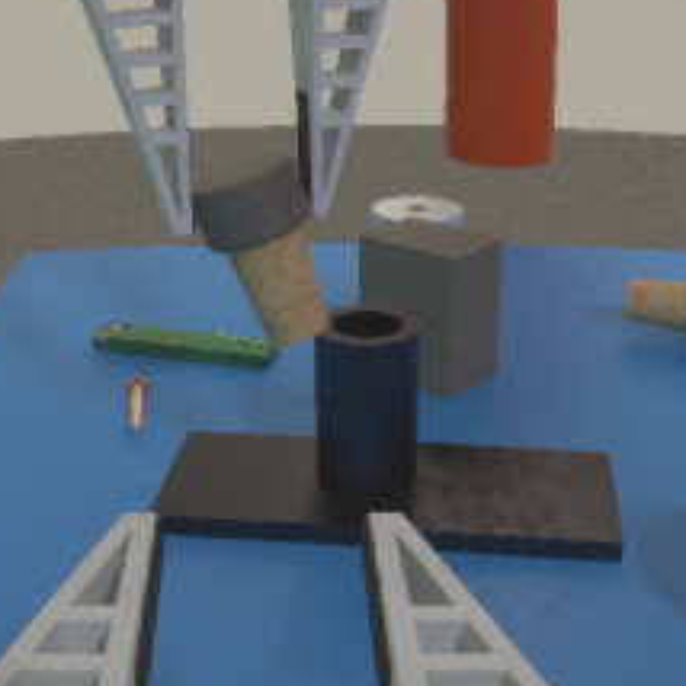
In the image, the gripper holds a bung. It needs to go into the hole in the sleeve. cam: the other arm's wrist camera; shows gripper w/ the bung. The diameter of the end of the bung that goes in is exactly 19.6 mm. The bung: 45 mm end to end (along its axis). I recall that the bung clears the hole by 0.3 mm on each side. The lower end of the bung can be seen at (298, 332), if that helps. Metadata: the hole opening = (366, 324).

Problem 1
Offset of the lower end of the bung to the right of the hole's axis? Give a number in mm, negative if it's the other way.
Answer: -18.2
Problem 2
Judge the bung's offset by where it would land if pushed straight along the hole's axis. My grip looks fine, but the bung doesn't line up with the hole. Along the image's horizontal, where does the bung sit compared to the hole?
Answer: To the left of it.
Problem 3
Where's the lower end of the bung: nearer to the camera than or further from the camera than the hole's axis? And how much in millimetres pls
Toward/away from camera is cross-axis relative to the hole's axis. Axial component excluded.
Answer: Hard to tell from this view: probably between 29.0 mm nearer and 18.0 mm nearer. I'd look again from closer, or from another side.
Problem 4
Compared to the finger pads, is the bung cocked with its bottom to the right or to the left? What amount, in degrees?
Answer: right, 16 degrees
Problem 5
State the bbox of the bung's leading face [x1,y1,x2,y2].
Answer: [269, 318, 328, 346]
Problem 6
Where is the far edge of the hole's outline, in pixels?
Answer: (365, 311)
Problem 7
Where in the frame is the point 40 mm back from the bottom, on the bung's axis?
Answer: (244, 189)
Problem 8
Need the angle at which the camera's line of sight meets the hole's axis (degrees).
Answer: 68 degrees
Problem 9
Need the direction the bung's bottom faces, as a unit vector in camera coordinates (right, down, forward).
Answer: [0.35, 0.81, 0.47]
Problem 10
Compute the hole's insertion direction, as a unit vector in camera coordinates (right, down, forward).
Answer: [0.04, 0.83, 0.56]
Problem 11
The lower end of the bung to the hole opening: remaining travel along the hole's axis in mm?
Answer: 7.4 mm
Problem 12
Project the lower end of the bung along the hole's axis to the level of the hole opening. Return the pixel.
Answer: (299, 358)
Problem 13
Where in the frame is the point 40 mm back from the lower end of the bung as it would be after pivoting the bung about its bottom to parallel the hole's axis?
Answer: (294, 182)
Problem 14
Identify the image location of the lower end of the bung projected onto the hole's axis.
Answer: (366, 299)
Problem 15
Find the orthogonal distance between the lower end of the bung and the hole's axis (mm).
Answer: 29.5 mm
